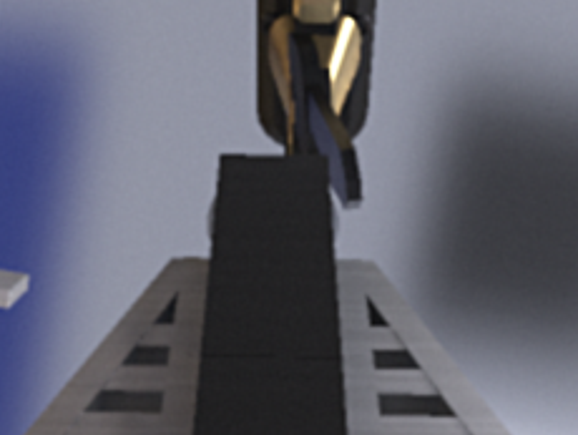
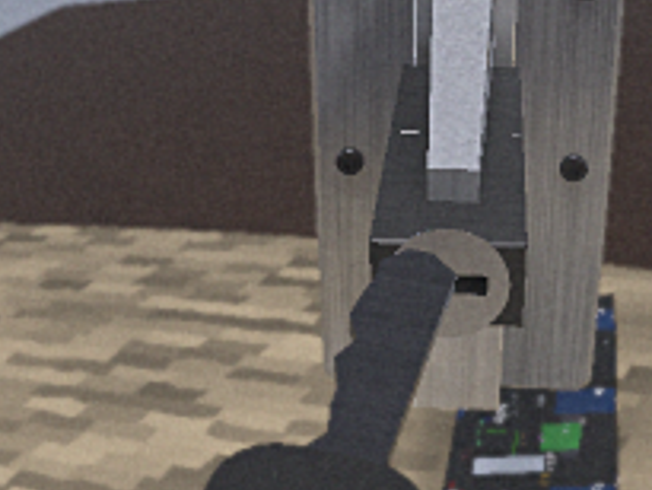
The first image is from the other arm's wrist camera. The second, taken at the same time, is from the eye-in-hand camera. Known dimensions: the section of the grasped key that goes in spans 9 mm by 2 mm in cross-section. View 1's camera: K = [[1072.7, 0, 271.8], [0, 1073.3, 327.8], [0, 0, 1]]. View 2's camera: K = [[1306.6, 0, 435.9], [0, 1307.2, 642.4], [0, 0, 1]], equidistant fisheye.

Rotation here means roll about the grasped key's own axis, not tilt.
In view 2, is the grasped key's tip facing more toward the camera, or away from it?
away
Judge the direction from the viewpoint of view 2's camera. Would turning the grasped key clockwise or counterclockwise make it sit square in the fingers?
counterclockwise
